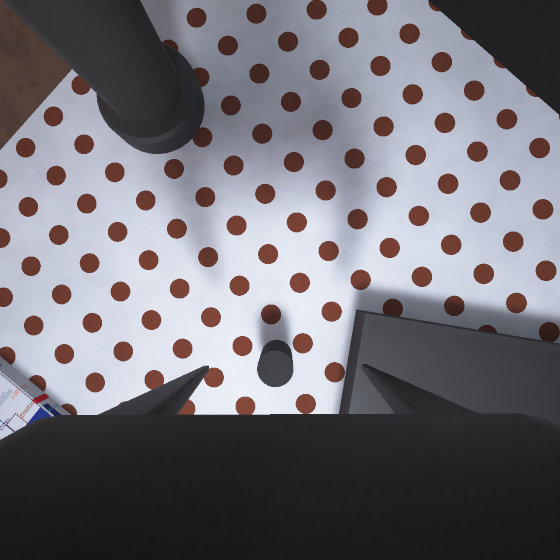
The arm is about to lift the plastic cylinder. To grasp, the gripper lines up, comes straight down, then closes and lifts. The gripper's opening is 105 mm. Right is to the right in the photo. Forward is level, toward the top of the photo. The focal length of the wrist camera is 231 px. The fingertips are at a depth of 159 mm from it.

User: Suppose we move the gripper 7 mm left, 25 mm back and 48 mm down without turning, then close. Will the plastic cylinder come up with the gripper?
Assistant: No
